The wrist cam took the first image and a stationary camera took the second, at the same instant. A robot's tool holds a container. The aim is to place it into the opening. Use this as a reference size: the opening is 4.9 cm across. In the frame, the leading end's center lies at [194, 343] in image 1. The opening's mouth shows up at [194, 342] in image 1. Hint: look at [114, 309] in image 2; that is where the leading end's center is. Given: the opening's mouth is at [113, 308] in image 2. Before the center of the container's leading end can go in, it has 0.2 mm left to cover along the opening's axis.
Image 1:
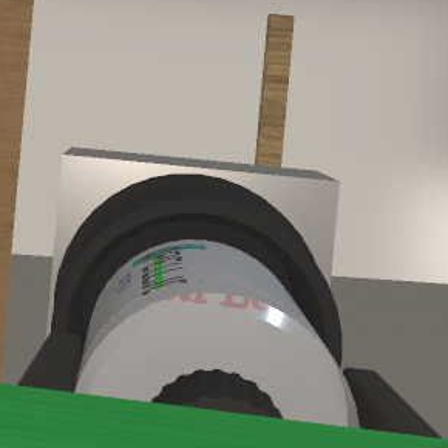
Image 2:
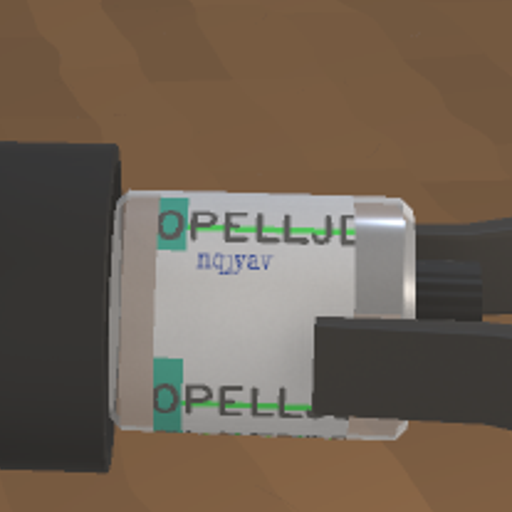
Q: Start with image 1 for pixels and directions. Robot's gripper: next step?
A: It's lined up and straight, so push it straight in.
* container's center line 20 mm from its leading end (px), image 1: [200, 374]
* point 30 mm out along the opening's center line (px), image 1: [203, 390]
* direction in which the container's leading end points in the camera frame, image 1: [0.11, 0.01, 0.99]
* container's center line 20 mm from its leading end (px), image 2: [226, 313]
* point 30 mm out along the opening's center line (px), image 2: [281, 313]
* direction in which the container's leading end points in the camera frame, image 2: [-0.99, -0.03, 0.11]
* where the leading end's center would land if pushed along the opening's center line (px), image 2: [113, 309]
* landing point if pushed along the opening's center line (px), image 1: [194, 343]
